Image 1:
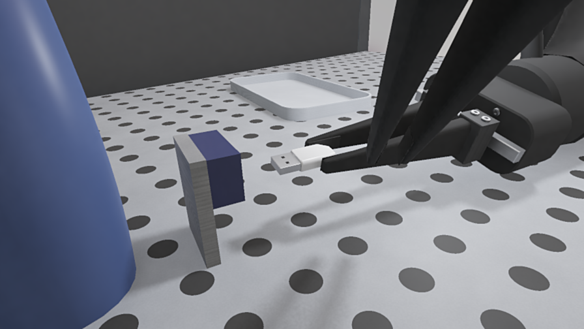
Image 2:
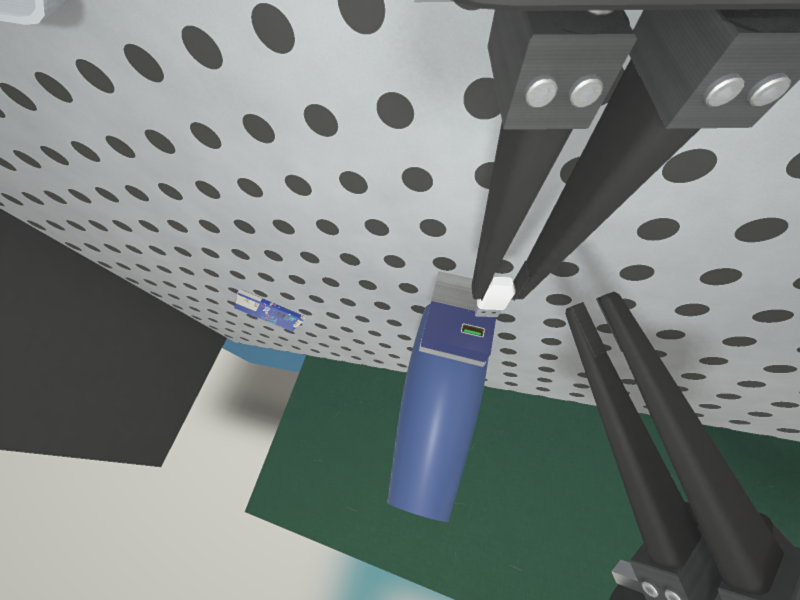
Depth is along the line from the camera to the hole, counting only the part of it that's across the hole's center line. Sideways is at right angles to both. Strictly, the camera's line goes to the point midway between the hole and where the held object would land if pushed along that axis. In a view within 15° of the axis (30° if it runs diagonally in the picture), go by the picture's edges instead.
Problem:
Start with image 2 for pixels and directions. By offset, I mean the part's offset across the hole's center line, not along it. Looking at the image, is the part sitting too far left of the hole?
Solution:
No
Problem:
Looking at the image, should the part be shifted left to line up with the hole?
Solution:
Yes
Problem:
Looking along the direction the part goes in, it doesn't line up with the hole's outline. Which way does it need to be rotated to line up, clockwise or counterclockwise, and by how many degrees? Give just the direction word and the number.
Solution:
clockwise 12
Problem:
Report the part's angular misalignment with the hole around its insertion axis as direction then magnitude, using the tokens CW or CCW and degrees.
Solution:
CCW 12
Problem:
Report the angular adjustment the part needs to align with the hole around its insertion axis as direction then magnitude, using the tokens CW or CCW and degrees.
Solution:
CW 12
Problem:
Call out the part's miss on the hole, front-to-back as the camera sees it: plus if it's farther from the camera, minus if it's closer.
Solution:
+3.3 mm
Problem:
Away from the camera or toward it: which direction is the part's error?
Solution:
Away from the camera.
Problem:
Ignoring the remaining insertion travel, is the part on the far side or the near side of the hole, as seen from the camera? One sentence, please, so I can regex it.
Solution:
It is on the far side.
